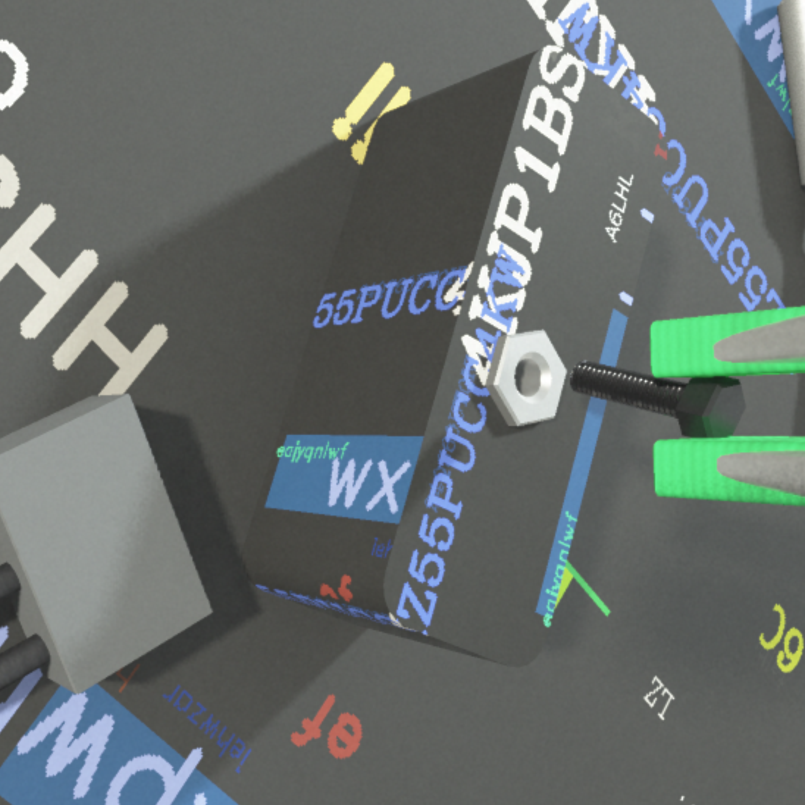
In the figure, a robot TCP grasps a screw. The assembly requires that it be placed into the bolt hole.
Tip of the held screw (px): (580, 376)
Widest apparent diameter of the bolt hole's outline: 39 px
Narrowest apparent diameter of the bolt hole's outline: 28 px
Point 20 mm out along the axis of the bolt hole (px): (655, 371)
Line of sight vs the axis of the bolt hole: 49.4°
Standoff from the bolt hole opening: 7.3 mm
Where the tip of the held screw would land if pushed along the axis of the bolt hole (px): (539, 378)
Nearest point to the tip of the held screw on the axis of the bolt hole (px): (573, 375)
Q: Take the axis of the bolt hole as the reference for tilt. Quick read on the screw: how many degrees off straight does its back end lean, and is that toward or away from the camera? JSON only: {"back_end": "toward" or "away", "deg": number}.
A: {"back_end": "away", "deg": 1.5}
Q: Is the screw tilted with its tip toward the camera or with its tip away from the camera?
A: It's tilted 1.5° with its tip toward the camera.
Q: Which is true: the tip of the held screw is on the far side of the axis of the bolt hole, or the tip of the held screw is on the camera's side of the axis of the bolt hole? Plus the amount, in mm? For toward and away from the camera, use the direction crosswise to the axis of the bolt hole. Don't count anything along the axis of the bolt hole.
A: Far side, 1.4 mm
